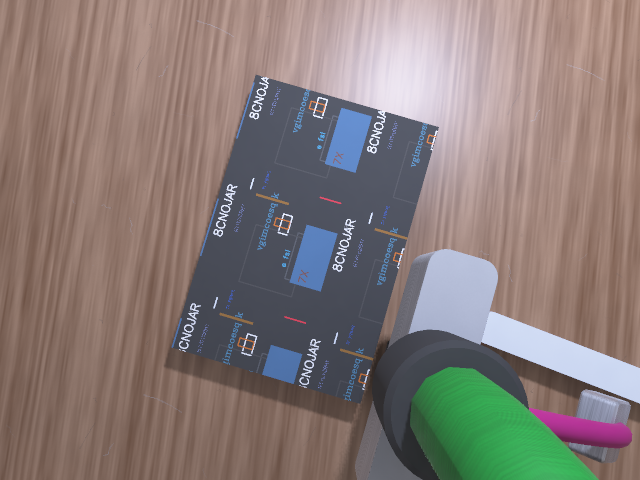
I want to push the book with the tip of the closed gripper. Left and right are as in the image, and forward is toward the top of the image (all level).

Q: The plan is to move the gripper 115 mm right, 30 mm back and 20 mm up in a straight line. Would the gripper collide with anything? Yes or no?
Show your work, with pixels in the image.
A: Path of the gripper's tip: [396, 355] to [556, 400]
Height above the table: 8 mm to 27 mm
Nothing is in the way.
Answer: No
